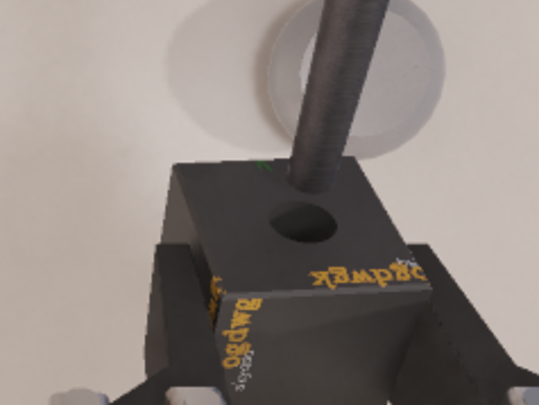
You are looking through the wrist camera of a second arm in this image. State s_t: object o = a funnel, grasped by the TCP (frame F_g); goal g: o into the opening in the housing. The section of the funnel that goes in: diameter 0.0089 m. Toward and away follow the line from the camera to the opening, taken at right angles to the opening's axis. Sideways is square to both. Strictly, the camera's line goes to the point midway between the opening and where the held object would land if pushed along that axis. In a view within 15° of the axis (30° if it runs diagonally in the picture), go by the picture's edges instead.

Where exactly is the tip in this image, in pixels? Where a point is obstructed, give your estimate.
[309, 180]
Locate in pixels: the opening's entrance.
[302, 221]
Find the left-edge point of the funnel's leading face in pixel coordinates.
[286, 175]
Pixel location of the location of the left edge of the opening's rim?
[268, 214]
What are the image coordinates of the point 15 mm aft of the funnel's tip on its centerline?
[331, 95]
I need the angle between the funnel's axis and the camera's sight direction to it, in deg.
56 degrees
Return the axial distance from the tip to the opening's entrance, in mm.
5.0 mm
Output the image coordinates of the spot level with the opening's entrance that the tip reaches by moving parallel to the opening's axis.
[302, 206]
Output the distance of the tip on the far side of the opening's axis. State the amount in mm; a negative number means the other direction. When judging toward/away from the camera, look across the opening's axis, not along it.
4.0
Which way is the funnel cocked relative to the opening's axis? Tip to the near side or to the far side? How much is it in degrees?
0 degrees
